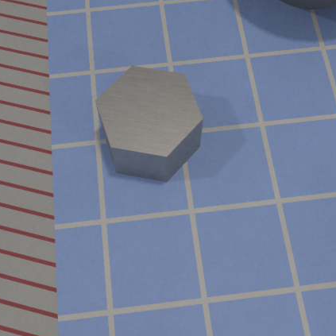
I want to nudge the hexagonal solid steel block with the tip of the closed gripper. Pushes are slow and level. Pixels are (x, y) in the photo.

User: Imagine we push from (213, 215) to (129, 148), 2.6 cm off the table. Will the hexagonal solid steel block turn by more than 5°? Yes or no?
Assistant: Yes
